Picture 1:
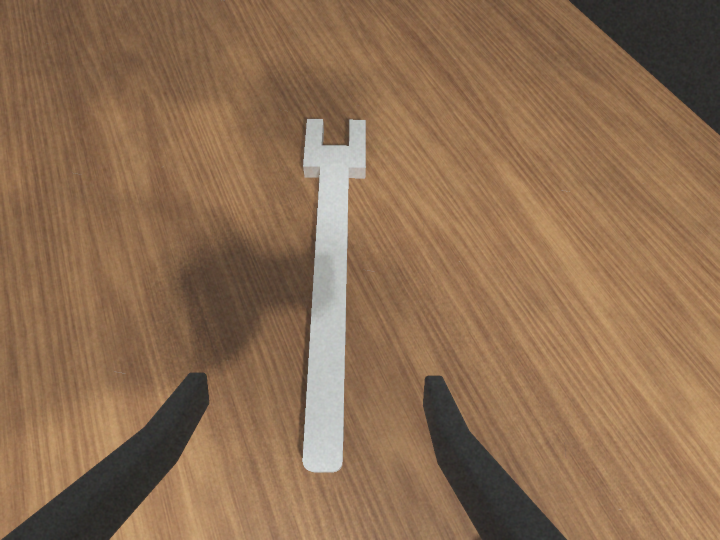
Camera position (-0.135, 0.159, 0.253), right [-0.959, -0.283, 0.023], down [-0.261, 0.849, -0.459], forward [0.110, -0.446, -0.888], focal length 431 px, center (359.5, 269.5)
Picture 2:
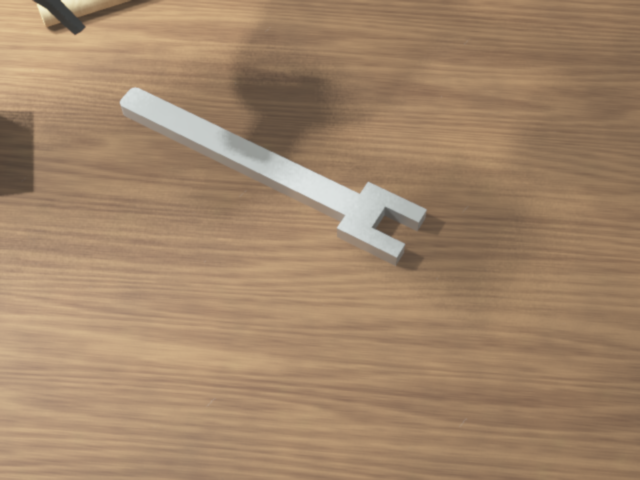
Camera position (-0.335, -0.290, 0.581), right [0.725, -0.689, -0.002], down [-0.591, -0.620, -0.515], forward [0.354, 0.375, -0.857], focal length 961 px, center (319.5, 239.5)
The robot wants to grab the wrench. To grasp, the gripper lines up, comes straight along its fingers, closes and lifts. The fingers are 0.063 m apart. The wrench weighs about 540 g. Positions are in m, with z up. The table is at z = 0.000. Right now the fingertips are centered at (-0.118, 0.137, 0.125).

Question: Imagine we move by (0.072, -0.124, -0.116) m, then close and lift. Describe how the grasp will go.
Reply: A finger hits the wrench on the way in.

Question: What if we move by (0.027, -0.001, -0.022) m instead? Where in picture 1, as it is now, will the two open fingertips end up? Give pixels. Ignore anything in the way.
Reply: (155, 377) and (338, 380)

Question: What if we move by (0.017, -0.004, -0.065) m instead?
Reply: (219, 400) and (364, 401)

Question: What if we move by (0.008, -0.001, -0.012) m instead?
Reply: (198, 388) and (395, 390)

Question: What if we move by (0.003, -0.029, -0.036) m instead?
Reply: (258, 335) and (416, 337)
